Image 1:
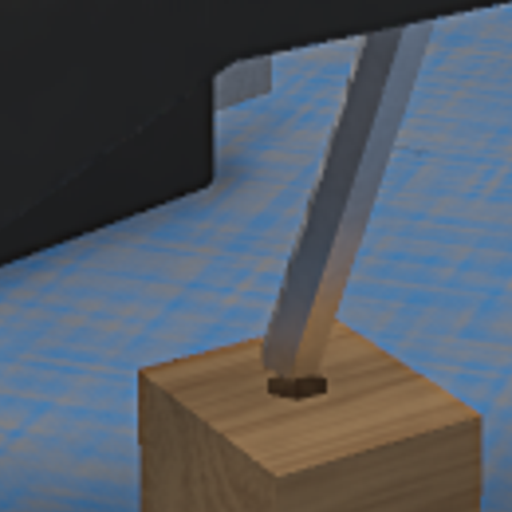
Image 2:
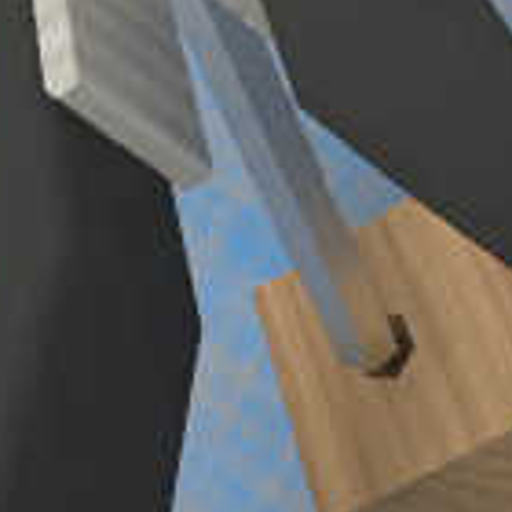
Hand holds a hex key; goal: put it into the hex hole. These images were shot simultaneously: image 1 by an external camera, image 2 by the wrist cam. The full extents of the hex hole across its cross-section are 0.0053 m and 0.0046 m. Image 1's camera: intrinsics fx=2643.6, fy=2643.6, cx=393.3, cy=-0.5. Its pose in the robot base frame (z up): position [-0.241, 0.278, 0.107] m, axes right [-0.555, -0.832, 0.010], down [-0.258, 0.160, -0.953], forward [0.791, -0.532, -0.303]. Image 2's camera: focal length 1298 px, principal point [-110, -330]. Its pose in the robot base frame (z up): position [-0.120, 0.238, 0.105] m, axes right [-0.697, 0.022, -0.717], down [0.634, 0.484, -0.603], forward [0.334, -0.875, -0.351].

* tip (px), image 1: [288, 361]
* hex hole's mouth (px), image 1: [297, 385]
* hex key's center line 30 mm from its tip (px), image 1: [390, 51]
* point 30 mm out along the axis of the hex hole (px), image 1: [296, 17]
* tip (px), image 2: [364, 343]
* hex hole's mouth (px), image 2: [383, 345]
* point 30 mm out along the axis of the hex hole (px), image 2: [114, 152]
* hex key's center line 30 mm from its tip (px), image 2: [231, 50]
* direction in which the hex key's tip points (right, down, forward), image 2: [0.42, 0.82, 0.38]
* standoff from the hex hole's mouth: 2.0 mm
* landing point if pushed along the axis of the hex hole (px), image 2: [381, 355]
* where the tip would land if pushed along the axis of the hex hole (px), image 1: [288, 385]
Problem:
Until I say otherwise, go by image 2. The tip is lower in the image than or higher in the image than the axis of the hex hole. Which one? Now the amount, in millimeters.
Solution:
lower, 0.6 mm
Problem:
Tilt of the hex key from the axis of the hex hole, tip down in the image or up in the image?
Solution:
down
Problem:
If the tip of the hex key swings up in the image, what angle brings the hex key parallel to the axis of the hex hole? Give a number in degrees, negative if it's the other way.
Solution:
20
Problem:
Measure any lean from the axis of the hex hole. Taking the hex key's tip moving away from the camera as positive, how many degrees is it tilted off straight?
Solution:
8°
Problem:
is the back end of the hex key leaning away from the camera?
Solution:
no
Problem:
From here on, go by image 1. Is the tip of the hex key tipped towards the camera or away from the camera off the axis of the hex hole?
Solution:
away
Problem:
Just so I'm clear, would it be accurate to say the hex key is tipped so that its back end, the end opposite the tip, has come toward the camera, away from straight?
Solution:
Yes
